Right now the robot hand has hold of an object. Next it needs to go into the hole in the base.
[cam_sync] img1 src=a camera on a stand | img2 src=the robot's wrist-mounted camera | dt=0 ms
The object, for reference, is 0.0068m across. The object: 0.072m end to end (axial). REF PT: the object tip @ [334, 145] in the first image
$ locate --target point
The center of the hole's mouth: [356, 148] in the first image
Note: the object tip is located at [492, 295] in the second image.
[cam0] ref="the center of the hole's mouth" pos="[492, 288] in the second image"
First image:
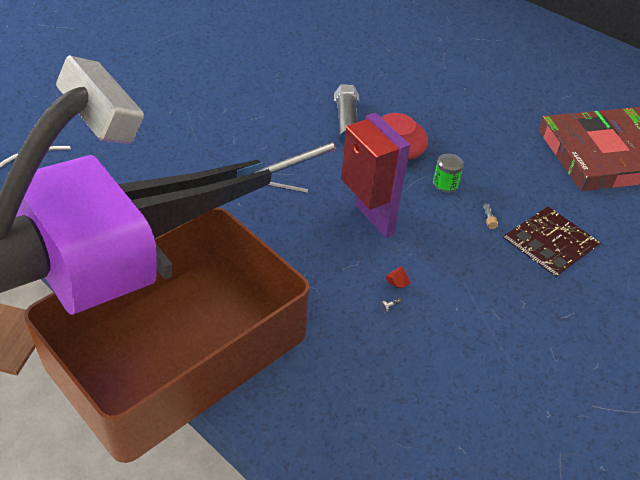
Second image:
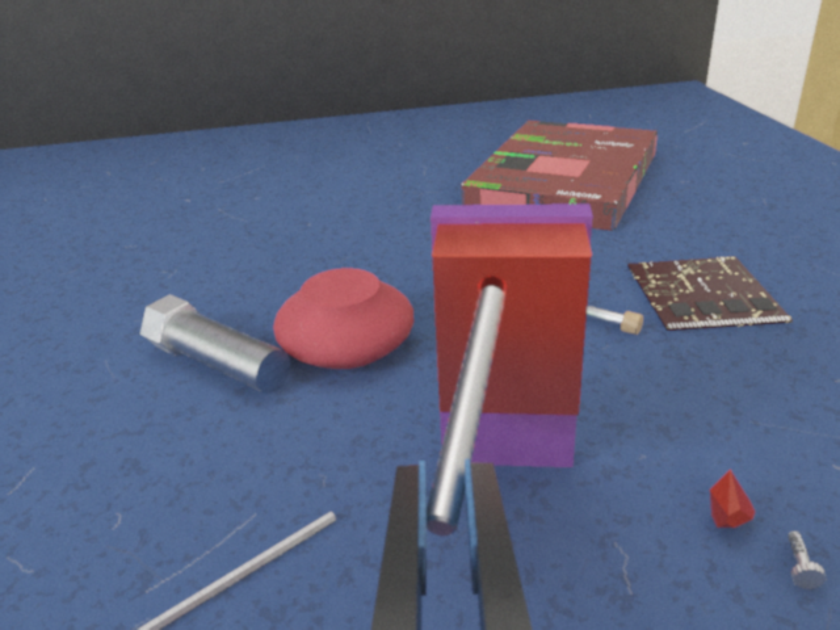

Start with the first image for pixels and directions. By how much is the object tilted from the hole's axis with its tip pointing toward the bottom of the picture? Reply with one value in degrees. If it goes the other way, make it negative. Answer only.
-1
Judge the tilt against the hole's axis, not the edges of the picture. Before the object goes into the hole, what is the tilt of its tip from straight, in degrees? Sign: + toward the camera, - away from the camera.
+12°
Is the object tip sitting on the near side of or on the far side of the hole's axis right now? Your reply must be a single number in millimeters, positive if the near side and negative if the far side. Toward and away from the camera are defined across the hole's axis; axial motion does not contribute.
8.2
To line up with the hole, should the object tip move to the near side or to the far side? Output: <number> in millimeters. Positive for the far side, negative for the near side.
8.2
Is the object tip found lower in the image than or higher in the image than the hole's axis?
higher
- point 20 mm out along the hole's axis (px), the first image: [336, 155]
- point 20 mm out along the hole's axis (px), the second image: [491, 323]
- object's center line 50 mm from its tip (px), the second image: [459, 439]
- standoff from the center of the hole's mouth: 23.6 mm
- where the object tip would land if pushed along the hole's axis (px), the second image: [493, 254]
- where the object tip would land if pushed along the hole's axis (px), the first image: [357, 137]
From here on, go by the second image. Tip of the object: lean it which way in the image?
Left
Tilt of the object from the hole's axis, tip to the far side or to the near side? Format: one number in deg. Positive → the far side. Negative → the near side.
-9
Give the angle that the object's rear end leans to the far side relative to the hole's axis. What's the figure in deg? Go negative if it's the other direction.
9
